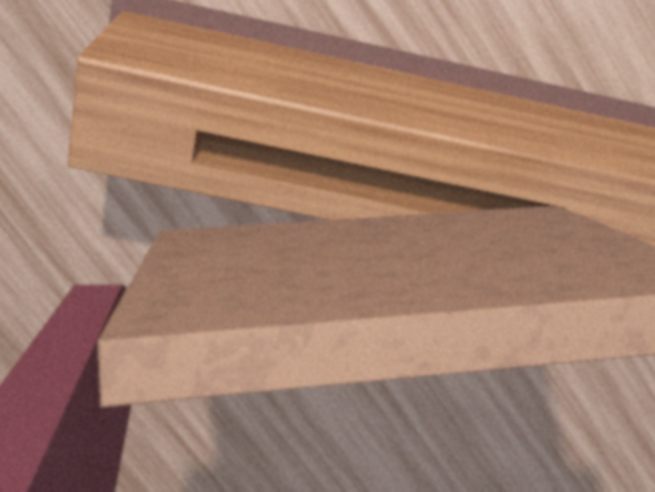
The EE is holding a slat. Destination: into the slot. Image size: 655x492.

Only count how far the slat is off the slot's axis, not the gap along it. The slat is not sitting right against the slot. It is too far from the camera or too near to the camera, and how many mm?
Too far from the camera, by 2.3 mm.

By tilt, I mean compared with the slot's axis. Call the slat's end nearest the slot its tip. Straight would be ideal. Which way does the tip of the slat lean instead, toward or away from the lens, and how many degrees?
Away from the lens, 22°

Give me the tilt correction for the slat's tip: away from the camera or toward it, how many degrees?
Toward the camera, 22°

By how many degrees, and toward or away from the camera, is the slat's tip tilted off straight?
22 degrees, away from the camera.

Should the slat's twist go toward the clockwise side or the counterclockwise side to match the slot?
clockwise

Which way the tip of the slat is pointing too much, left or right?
It points too much to the left.

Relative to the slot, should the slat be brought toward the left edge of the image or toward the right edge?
It should be brought toward the right edge.

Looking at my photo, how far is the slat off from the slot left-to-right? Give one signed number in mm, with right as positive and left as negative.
-1.4 mm

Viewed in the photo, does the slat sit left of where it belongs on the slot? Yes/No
Yes
